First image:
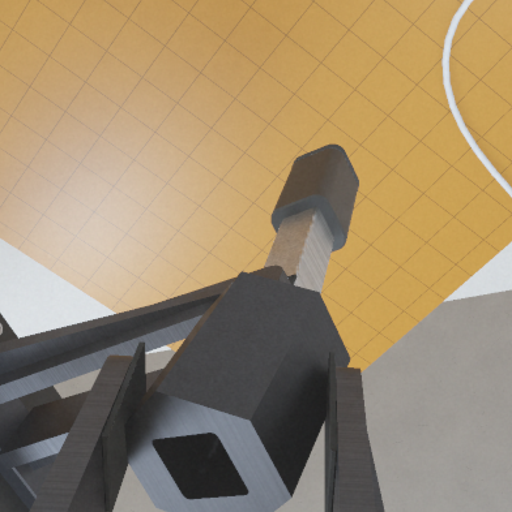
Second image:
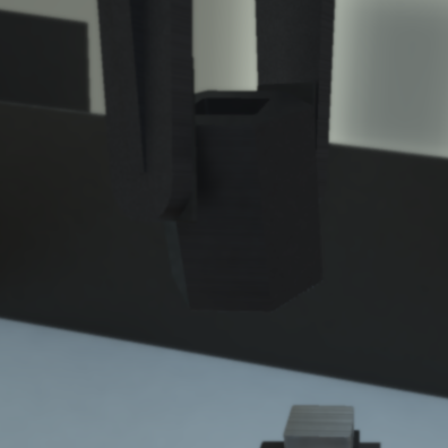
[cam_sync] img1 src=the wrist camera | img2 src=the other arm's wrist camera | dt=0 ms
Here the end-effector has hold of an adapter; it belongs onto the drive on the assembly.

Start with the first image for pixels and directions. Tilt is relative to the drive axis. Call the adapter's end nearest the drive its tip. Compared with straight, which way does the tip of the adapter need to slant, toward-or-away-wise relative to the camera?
Away from the camera
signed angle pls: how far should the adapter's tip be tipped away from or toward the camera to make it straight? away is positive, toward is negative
+6°
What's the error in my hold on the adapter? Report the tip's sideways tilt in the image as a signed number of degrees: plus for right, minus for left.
8°
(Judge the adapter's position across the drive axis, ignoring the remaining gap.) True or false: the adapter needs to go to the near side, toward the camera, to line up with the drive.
False
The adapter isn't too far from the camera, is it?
No, it isn't.
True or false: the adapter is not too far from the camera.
True
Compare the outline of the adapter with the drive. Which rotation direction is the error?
Clockwise
